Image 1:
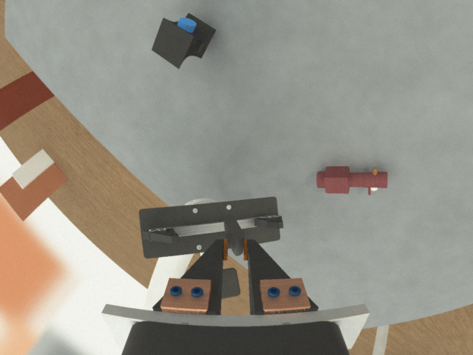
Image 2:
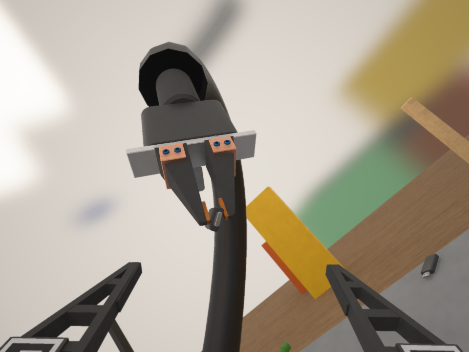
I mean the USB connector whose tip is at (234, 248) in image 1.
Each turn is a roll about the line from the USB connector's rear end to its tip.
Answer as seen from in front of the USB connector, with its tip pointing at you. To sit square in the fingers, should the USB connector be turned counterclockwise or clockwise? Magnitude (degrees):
Counterclockwise, 28°
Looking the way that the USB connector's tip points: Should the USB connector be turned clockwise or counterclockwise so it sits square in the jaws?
Clockwise
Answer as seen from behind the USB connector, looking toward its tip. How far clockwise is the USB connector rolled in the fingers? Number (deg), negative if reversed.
-28
